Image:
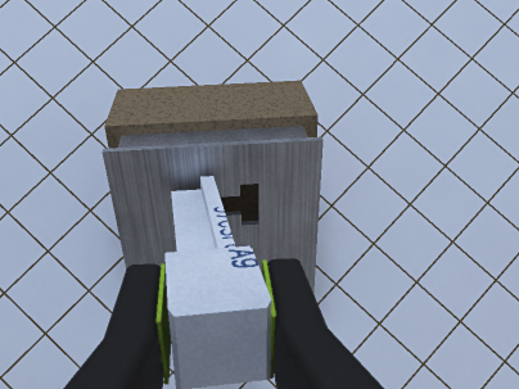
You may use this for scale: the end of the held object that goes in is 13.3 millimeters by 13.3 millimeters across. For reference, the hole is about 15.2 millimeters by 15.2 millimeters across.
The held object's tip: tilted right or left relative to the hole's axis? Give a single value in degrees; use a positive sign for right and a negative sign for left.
-5

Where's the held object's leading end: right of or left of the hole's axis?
left

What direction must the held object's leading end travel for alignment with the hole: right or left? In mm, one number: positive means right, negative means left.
13.6

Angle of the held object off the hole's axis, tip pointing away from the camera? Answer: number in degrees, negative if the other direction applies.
8

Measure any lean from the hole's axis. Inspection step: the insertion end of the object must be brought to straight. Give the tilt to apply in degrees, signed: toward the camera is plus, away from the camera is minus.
8°

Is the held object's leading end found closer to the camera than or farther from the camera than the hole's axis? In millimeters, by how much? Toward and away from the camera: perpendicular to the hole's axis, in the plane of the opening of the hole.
closer, 5.9 mm

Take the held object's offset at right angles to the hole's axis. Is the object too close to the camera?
Yes.

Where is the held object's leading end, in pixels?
[193, 197]

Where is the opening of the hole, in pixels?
[235, 205]

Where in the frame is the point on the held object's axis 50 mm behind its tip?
[207, 273]

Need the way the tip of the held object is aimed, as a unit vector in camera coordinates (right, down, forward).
[-0.16, -0.49, 0.86]

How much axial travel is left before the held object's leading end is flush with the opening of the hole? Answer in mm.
4.2 mm

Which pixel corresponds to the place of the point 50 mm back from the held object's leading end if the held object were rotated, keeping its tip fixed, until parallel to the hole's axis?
[191, 298]

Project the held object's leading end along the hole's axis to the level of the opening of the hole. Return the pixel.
[193, 191]

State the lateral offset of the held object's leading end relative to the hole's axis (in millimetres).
14.8 mm
